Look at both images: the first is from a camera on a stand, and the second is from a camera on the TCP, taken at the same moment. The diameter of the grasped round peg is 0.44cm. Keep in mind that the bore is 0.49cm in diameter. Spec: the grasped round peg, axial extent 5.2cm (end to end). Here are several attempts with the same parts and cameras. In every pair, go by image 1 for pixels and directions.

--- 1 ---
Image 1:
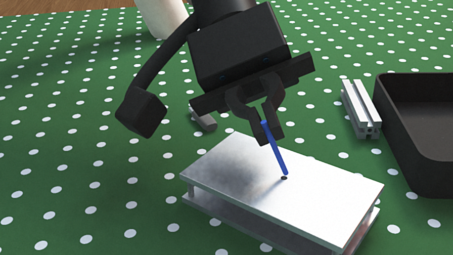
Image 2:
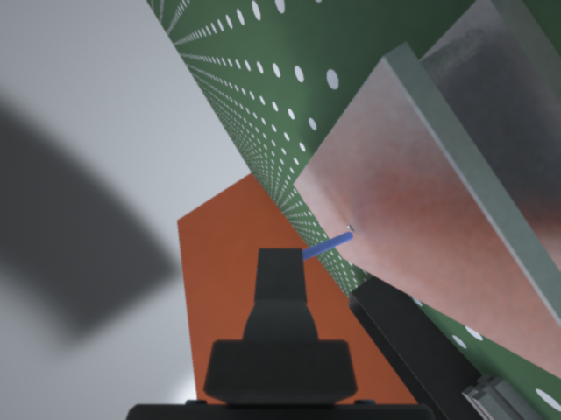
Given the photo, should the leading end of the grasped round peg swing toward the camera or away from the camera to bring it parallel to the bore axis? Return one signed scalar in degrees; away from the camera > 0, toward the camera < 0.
-6
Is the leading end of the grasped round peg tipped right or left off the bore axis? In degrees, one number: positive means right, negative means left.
20
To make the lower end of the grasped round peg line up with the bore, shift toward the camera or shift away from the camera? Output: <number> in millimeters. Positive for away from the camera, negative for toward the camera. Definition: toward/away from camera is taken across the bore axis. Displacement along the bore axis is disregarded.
-3
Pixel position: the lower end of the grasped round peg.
[286, 174]
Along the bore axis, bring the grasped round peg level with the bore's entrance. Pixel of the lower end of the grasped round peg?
[286, 175]

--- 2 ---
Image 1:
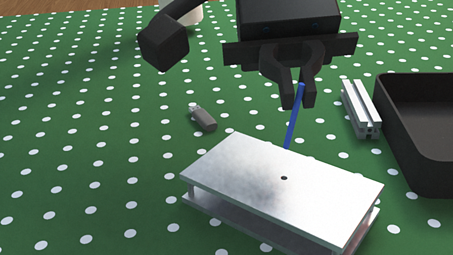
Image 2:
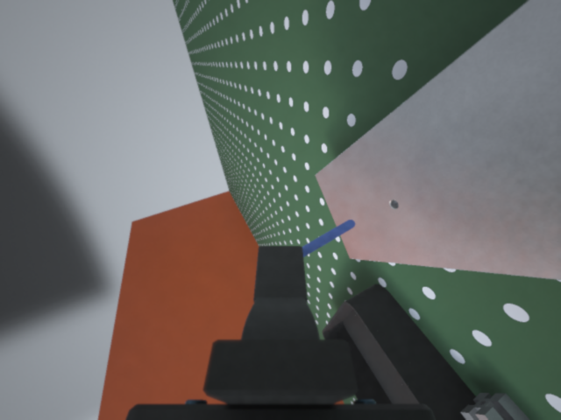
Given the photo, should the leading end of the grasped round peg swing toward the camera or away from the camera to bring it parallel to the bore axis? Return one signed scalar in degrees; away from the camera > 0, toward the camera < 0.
3
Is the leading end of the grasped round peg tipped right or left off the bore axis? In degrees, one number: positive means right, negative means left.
-10
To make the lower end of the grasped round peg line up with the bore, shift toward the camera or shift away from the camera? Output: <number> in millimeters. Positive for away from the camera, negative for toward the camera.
0
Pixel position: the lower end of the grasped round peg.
[285, 149]
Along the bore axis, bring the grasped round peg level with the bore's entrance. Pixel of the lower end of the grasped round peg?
[284, 178]

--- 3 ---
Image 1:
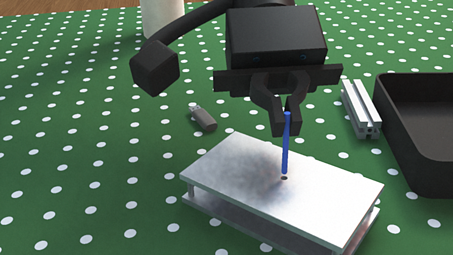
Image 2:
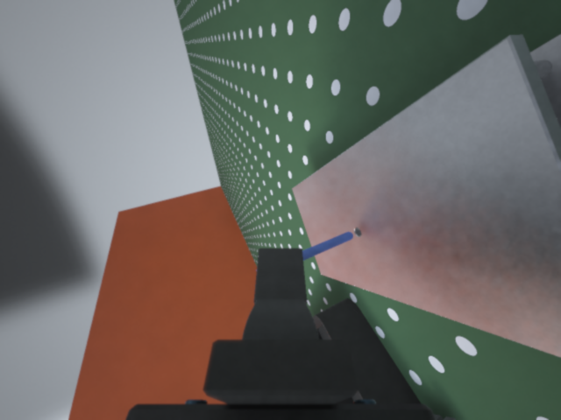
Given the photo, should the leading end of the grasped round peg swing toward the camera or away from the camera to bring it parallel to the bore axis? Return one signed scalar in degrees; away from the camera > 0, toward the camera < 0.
1
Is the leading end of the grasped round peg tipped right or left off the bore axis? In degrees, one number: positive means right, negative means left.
0
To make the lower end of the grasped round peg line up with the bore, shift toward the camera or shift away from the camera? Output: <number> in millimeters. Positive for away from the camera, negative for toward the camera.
0
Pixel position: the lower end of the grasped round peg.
[284, 173]
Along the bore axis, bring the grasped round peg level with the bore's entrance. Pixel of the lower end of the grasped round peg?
[284, 177]

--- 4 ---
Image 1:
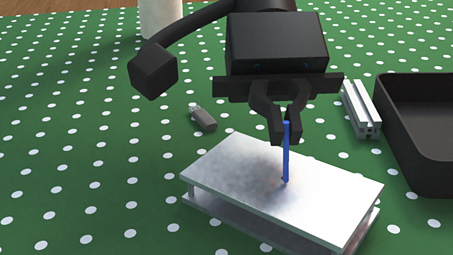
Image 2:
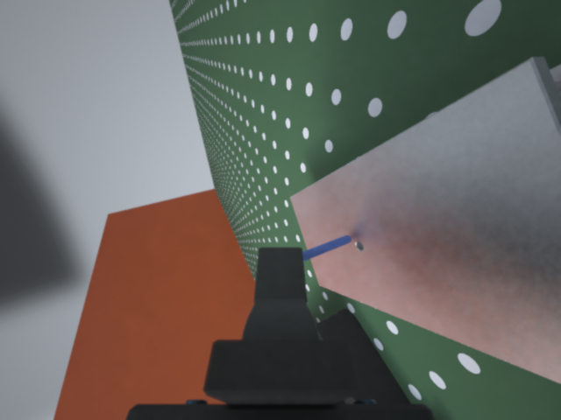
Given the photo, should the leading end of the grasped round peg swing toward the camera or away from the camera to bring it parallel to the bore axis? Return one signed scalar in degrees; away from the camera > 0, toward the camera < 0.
0
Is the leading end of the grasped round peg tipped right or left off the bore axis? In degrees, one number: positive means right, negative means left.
2
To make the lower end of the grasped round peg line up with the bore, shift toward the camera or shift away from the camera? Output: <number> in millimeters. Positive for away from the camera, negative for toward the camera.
6
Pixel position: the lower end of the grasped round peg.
[285, 182]
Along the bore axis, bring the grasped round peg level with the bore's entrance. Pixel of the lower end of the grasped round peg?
[285, 183]
